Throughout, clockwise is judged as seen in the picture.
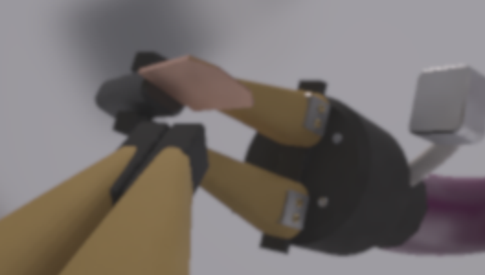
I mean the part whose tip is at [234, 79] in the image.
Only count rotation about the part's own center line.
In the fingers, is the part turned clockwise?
yes

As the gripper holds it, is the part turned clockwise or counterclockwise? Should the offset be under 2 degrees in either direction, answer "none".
clockwise

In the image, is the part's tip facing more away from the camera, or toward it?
toward
